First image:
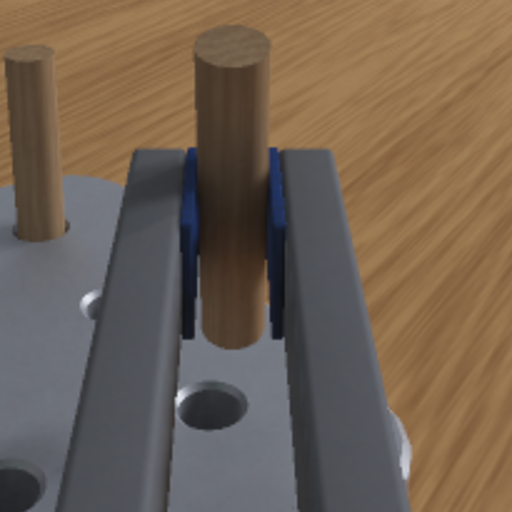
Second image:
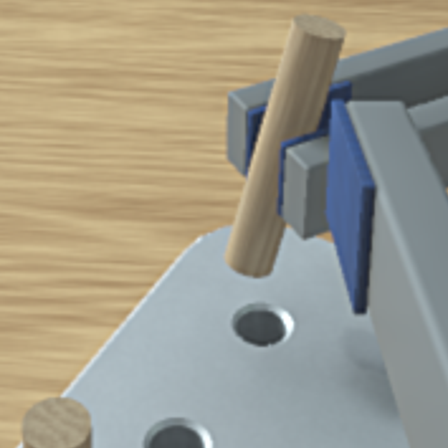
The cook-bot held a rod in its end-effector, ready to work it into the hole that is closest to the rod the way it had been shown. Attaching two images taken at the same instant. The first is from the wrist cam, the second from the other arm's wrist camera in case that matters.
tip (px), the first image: (232,324)
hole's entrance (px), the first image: (209,404)
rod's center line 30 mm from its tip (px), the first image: (232,63)
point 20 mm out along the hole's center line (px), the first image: (208,220)
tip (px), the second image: (248,262)
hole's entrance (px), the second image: (261,324)
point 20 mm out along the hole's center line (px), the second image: (268,194)
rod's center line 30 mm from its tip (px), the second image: (315,40)
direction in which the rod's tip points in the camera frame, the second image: [-0.22, 0.90, 0.37]
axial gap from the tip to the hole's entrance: 0.8 cm
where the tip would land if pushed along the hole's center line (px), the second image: (246,314)
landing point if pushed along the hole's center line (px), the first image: (232,399)
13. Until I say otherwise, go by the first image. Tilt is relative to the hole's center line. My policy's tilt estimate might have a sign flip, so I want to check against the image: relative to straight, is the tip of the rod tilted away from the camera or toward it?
The tip is tilted away from the camera.
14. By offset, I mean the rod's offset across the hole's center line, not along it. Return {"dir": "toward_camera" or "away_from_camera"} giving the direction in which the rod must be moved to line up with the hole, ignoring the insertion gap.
{"dir": "toward_camera"}
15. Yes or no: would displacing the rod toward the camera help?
Yes
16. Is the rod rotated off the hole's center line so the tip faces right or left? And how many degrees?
0°
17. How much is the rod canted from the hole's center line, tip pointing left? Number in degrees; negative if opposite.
0
